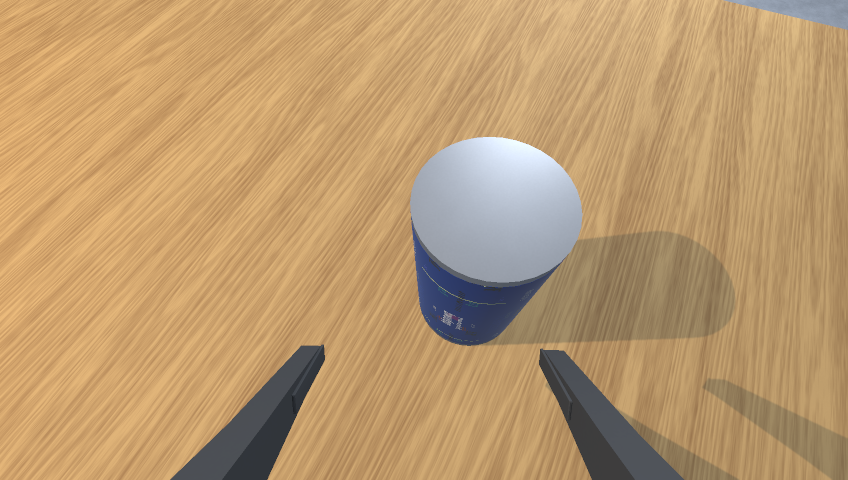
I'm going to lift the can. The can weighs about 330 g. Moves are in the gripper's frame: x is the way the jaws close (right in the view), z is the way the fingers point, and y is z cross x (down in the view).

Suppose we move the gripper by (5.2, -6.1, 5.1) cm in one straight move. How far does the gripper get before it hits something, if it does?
About 5.5 cm

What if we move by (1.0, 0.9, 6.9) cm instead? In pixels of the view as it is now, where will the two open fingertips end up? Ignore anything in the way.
(381, 298) and (519, 300)

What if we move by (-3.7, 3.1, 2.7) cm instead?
(264, 380) and (432, 384)
